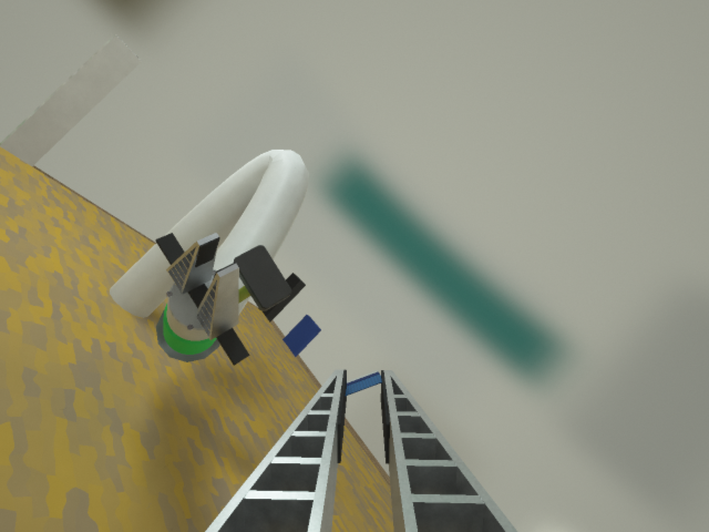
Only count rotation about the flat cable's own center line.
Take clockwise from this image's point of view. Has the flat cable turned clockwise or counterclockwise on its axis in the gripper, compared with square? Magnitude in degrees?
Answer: 20 deg counterclockwise
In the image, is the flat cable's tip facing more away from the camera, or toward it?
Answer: Away
